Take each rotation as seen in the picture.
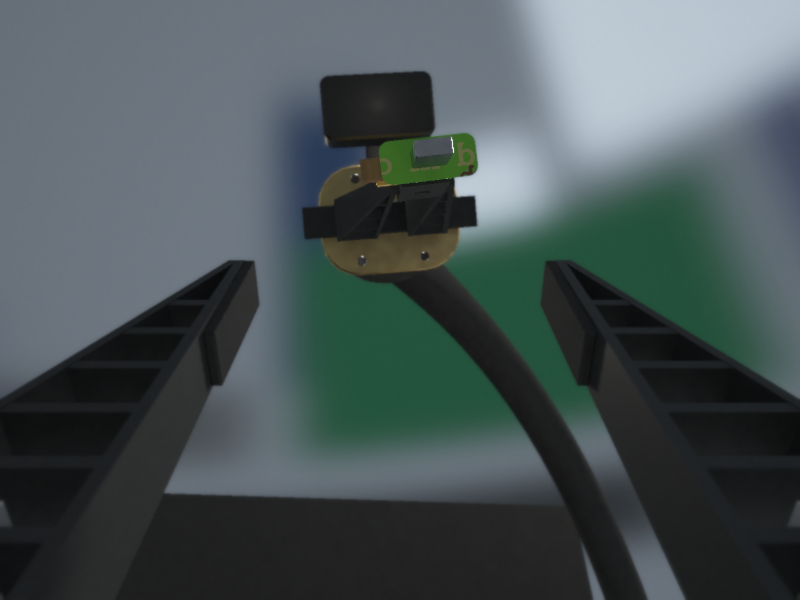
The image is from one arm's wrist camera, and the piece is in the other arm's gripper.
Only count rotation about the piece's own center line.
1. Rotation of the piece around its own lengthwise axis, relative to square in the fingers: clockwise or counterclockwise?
counterclockwise
